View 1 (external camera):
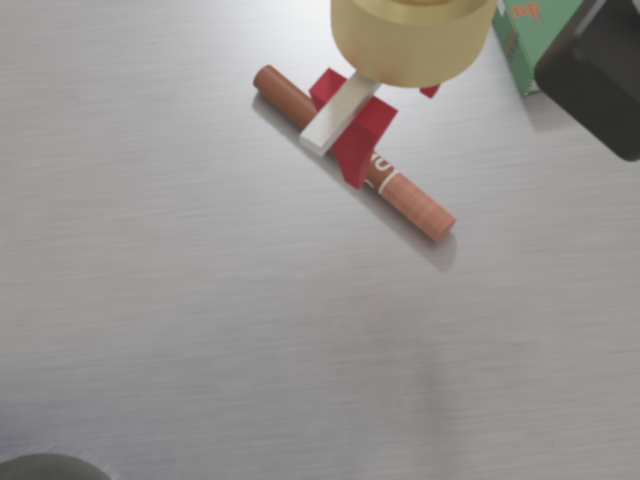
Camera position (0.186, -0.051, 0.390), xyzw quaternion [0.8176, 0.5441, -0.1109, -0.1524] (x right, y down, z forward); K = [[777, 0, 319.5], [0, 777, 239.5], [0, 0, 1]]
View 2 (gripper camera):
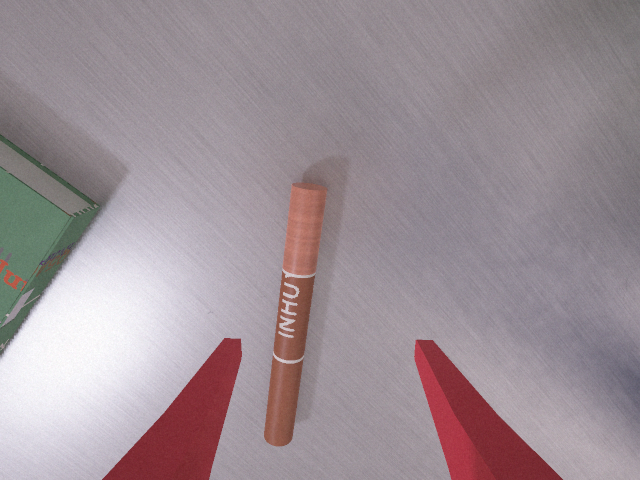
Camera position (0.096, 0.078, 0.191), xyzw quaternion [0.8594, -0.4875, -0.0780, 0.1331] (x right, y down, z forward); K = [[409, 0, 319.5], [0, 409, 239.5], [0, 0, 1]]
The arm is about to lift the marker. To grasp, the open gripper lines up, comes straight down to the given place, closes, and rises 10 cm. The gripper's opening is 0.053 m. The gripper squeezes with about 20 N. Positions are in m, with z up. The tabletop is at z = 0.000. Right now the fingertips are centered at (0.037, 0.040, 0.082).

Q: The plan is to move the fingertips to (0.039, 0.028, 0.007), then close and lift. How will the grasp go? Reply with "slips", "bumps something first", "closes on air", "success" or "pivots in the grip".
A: bumps something first
